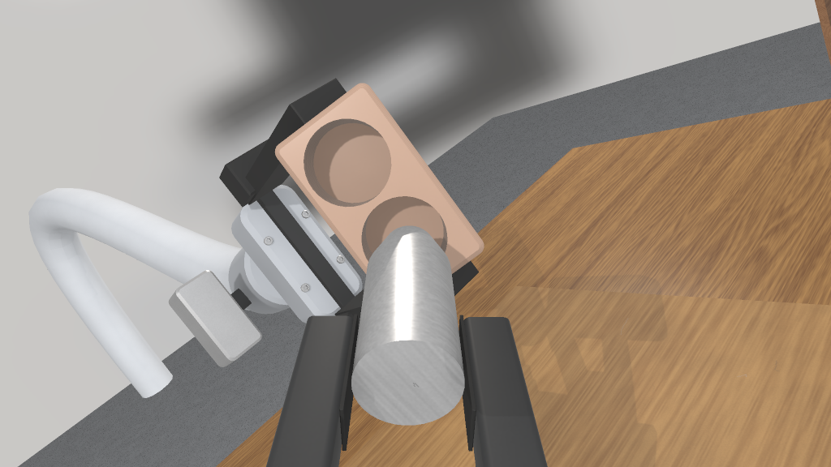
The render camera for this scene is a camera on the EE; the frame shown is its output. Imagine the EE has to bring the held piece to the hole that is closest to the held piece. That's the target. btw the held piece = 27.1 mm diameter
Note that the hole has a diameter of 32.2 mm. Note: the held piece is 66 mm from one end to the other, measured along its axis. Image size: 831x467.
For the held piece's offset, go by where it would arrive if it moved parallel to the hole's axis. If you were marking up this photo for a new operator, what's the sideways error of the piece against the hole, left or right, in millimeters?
Right, 1.7 mm
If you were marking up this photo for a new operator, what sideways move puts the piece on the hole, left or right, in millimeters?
Left, 1.7 mm
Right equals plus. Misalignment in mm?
1.7 mm
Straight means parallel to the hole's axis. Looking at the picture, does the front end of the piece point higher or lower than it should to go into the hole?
higher
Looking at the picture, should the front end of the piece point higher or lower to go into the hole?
lower
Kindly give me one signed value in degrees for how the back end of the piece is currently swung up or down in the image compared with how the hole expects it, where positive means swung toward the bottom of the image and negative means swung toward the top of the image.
+21°
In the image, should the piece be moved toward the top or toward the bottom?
Top
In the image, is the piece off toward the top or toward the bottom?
Bottom
